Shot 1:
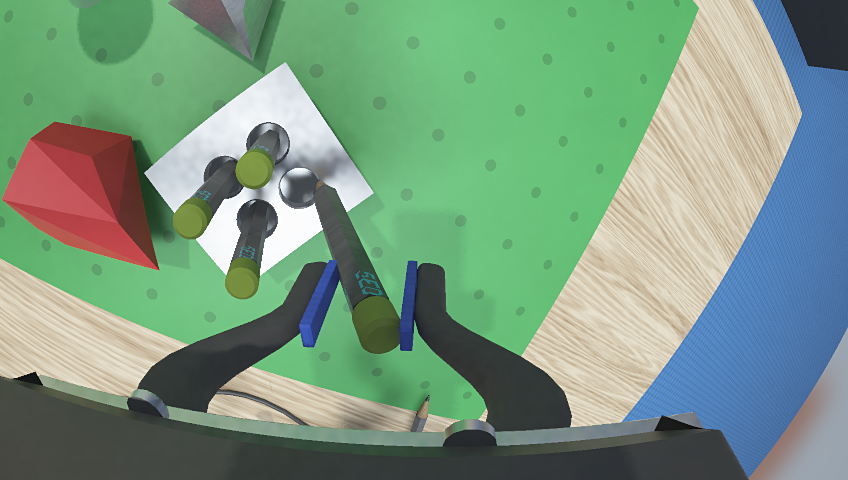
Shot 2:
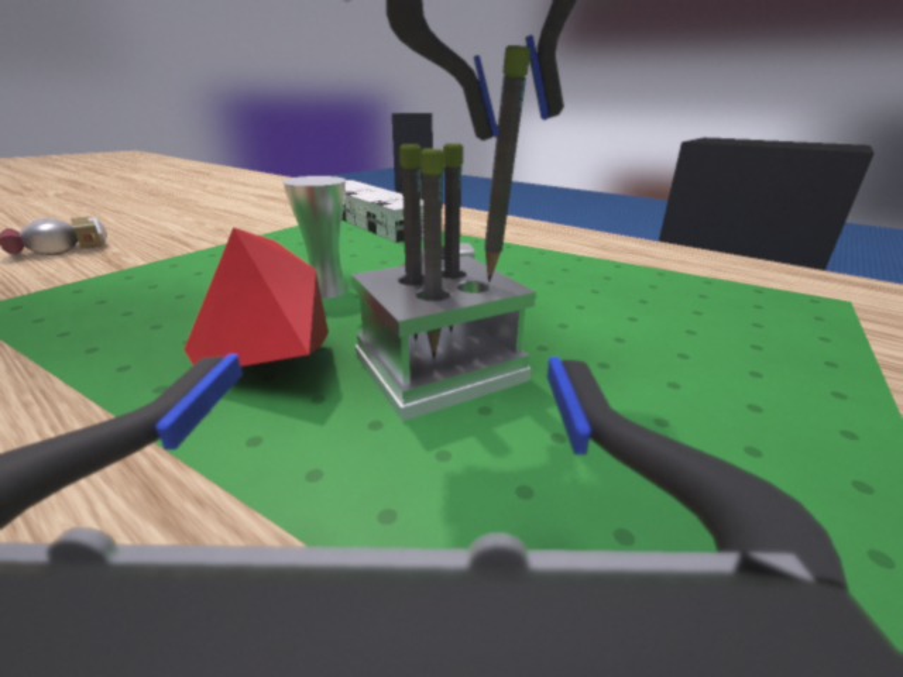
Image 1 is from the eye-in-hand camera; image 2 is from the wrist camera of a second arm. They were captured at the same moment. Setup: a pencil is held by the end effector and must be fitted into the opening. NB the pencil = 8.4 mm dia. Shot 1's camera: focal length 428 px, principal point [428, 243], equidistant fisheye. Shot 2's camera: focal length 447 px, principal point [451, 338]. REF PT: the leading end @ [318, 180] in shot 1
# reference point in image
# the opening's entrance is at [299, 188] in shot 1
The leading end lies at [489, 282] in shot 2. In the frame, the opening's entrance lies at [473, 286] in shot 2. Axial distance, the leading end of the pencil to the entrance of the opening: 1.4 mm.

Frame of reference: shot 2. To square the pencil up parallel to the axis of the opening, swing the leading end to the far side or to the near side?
Near side

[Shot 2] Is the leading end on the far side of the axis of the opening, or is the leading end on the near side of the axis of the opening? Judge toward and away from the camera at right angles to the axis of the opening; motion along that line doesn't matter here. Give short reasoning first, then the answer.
Leading end at [489, 282], opening at [473, 286]
Gap along the axis ≈ 1.4 mm
Pushed straight in, it lands at [488, 285]
Its miss has a component of 2.1 px to the far side
Scale that way ≈ 0.82 px/mm
Offset = 2.1 / 0.82 = 2.6 mm
Answer: Far side
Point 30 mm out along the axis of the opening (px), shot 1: [301, 209]
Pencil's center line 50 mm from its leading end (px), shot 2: [503, 163]
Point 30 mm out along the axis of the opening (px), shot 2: [475, 216]
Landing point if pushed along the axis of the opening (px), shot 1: [318, 180]

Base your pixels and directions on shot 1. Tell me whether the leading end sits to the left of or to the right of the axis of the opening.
Right

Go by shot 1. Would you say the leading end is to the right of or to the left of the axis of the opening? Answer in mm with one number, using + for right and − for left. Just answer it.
+7.0
